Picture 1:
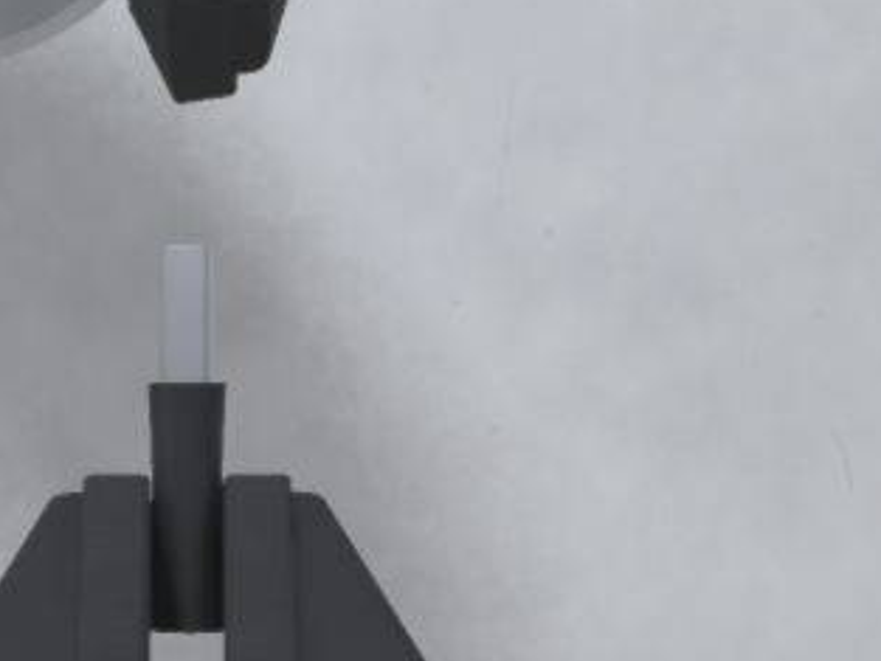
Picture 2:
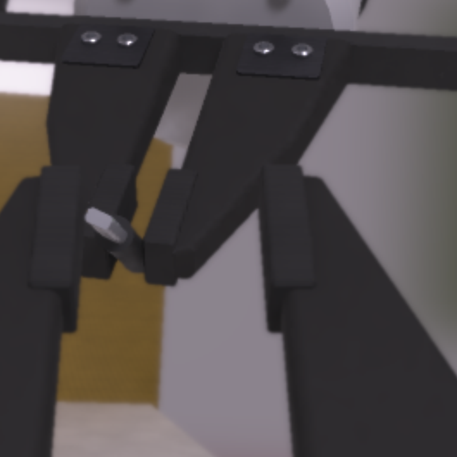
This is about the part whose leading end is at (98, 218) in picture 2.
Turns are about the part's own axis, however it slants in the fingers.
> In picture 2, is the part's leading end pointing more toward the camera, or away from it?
Toward

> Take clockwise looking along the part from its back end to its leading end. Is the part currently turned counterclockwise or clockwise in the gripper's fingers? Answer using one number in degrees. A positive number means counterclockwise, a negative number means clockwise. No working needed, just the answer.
+20
